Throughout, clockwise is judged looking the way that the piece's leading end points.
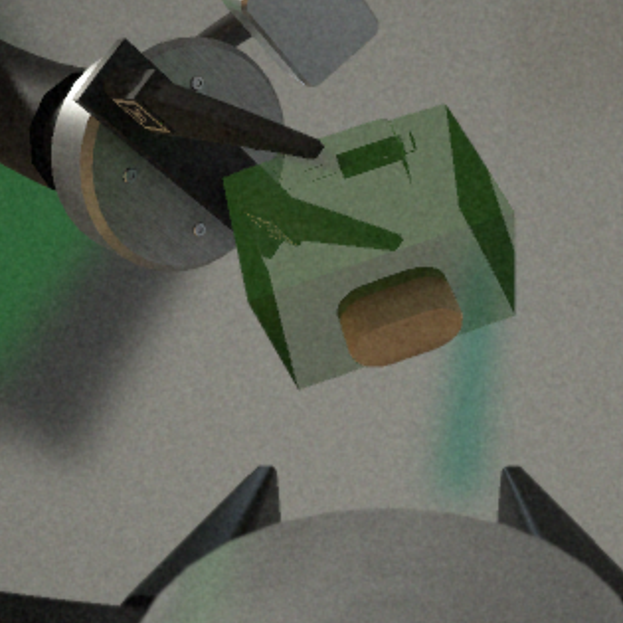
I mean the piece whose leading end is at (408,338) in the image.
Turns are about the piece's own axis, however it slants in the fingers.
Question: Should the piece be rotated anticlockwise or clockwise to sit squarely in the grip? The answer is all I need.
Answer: clockwise
